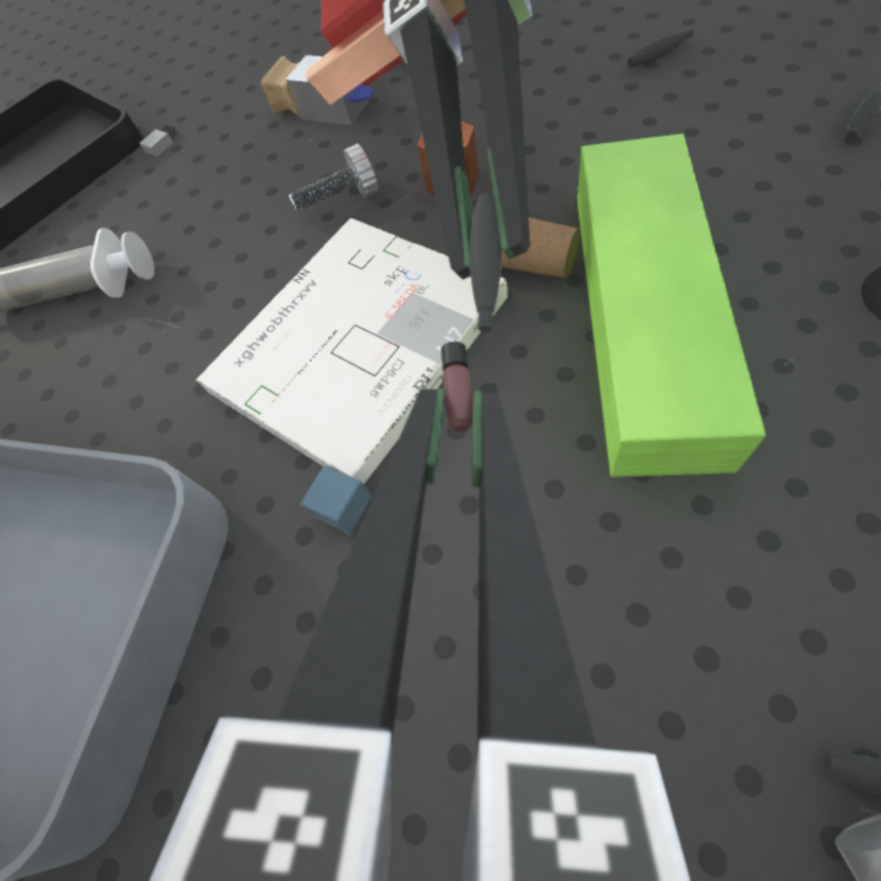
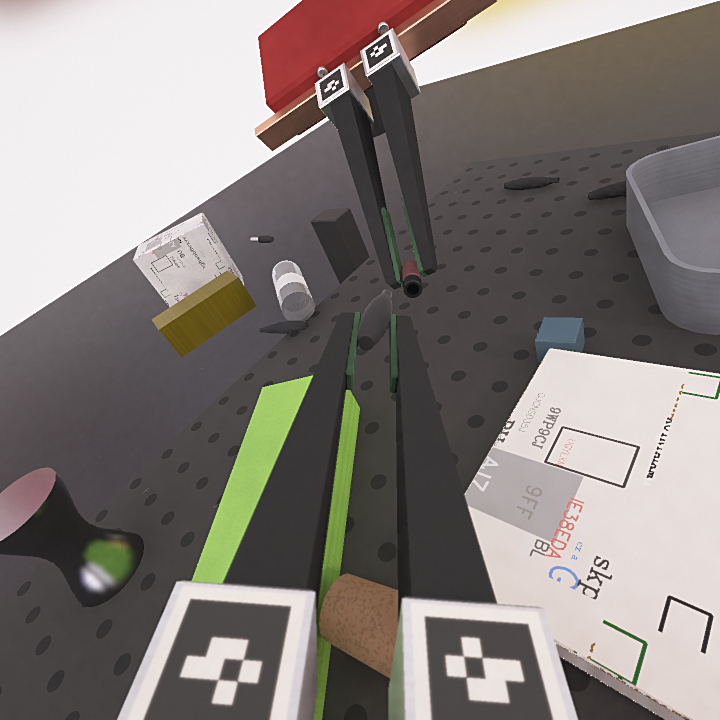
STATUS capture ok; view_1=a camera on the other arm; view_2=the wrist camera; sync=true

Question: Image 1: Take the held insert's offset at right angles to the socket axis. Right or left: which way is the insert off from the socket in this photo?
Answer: It's off to the right.

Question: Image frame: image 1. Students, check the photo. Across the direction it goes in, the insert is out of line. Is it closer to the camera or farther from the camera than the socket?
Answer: Closer

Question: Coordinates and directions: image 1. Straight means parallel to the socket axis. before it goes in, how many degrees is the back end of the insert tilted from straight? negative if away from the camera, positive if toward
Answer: +6°

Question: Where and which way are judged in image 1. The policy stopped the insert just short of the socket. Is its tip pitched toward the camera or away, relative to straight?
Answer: Its tip is pitched away from the camera.

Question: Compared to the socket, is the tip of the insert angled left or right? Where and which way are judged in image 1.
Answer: Left.

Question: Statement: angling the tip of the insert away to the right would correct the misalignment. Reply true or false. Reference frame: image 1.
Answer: true
